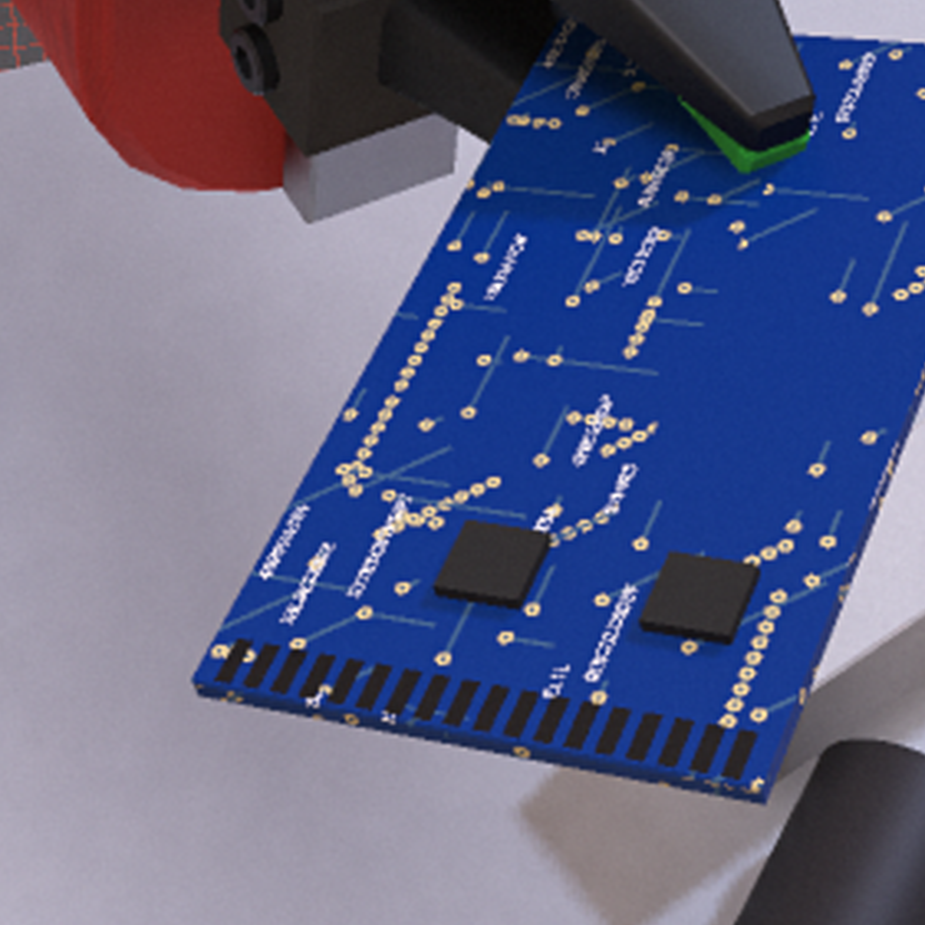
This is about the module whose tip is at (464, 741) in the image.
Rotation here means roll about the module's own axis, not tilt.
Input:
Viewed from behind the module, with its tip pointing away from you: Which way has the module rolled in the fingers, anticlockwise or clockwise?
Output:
clockwise
